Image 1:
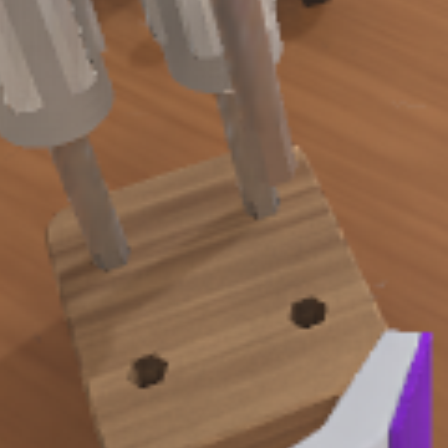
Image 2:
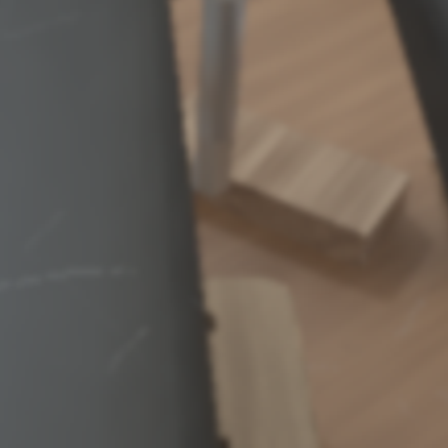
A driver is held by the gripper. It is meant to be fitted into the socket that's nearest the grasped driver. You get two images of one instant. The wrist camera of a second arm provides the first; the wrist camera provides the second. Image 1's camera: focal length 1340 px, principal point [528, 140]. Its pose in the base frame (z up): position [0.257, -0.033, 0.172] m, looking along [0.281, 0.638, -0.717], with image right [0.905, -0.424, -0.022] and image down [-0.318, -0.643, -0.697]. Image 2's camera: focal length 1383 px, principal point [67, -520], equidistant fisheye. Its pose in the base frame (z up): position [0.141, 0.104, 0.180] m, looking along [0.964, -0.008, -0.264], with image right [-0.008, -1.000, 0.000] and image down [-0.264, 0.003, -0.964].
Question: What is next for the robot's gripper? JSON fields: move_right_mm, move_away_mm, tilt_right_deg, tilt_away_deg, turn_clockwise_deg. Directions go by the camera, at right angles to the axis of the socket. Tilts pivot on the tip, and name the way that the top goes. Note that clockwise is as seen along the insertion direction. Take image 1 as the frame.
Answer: {"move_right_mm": -0.1, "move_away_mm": 0.0, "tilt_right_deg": 0, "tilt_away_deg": 0, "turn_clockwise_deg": 0}
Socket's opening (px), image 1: [308, 312]
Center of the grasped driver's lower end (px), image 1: [276, 173]
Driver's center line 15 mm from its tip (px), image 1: [255, 86]
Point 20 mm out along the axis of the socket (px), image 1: [286, 218]
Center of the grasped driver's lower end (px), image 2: [210, 183]
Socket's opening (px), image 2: [199, 322]
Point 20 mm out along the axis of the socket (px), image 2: [207, 229]
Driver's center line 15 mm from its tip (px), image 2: [217, 99]
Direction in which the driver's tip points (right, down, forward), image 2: [0.00, 0.96, 0.27]
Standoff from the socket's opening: 29 mm
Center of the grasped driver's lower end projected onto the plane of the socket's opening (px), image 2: [198, 322]
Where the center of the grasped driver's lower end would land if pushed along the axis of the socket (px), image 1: [308, 312]
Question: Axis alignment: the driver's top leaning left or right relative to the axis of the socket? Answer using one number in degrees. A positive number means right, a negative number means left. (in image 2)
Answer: 0
